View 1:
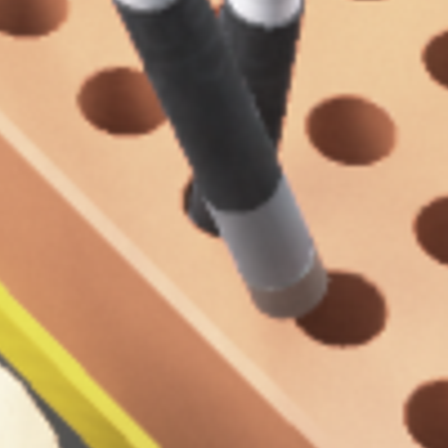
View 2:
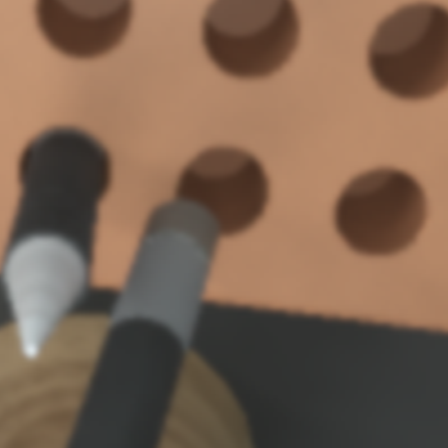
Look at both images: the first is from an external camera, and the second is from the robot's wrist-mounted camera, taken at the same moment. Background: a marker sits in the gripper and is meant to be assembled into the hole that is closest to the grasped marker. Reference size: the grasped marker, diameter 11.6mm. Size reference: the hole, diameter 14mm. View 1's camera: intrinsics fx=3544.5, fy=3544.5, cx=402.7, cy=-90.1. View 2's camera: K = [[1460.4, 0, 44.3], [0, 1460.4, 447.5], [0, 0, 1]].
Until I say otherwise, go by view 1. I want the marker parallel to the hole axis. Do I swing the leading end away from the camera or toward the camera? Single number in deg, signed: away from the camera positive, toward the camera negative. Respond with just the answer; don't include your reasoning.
-9
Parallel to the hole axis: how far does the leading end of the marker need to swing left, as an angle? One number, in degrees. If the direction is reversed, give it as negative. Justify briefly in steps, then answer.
Leading end at [290, 288]
50 mm back along its center line: [200, 88]
If it were straight, that would be at [335, 54]
The difference has a component of 125.0 px left
At about 7.51 px/mm, that's 125.0 / 7.51 = 16.6 mm
Its rear end leans asin(16.6 / 50) = 19° that way, so its leading end points right
So: 19
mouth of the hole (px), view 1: [339, 307]
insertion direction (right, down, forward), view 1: [-0.14, 0.70, 0.70]
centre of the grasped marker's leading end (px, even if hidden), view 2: [184, 227]
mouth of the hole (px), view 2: [223, 192]
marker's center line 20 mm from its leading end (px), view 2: [157, 310]
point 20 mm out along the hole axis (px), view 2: [229, 236]
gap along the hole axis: 2.9 mm
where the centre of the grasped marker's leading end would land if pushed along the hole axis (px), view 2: [183, 221]
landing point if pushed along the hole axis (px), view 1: [288, 301]
